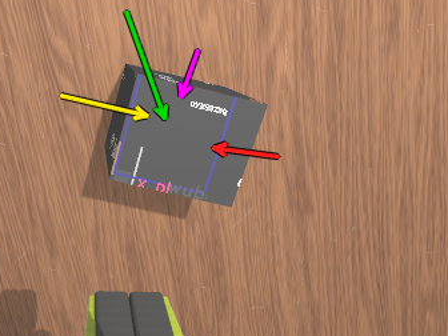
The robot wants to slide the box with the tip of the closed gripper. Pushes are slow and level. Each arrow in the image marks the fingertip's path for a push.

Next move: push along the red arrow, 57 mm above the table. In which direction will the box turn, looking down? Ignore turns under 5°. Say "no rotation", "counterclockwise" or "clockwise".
no rotation
